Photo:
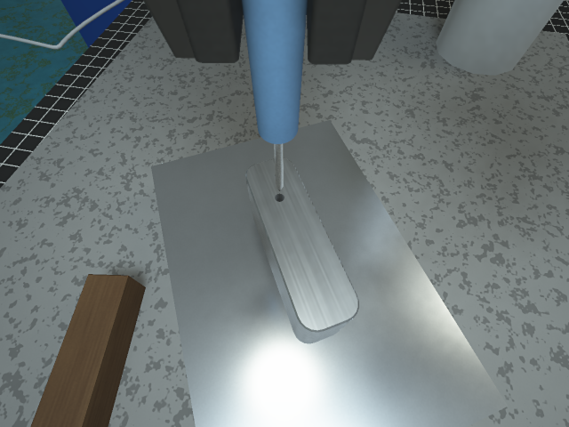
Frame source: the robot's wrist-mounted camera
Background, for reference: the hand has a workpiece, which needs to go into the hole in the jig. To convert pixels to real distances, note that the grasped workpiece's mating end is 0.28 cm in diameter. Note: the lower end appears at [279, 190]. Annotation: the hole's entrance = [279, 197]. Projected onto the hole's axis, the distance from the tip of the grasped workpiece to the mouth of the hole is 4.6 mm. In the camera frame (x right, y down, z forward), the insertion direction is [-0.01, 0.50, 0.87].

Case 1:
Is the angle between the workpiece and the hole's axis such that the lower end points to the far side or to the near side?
Far side

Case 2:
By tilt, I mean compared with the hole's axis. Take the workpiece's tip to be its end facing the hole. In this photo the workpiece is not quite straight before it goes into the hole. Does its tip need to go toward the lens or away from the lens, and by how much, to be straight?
Toward the lens, 8°

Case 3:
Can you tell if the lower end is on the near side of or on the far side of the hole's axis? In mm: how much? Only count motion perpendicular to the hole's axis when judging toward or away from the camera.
Far side, 0.2 mm

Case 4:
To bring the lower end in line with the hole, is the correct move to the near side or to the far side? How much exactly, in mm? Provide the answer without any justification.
Near side, 0.2 mm
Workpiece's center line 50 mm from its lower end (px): [277, 98]
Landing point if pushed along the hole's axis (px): [279, 197]
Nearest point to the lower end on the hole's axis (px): [279, 191]
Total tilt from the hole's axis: 8°
